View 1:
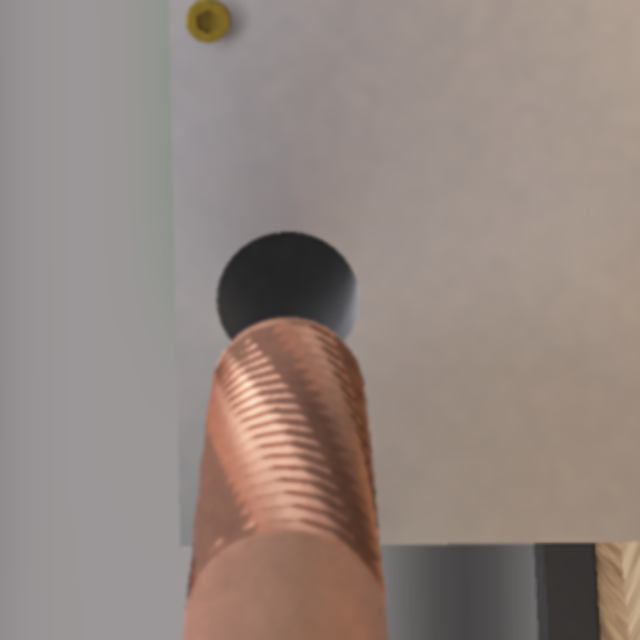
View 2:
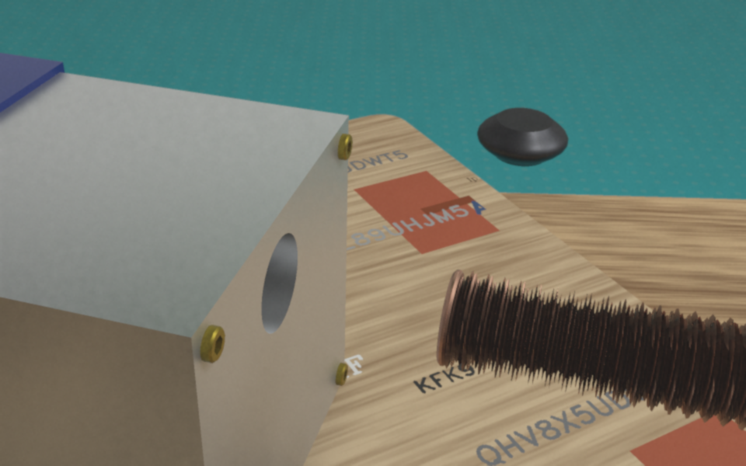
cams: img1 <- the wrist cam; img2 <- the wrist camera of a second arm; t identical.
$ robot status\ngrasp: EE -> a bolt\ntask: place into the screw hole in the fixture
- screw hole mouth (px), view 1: (288, 300)
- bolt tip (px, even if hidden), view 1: (287, 387)
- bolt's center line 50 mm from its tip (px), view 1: (286, 561)
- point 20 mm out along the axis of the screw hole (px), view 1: (287, 346)
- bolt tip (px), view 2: (446, 316)
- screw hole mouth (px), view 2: (280, 283)
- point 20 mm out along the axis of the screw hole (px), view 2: (374, 301)
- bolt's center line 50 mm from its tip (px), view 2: (712, 368)
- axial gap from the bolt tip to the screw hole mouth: 34.8 mm
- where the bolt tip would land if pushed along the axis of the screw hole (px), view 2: (279, 284)
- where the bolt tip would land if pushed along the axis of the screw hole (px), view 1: (288, 302)
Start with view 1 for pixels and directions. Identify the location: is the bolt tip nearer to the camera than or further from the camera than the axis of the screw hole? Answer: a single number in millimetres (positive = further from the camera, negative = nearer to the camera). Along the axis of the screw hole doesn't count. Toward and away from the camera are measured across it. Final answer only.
+0.3
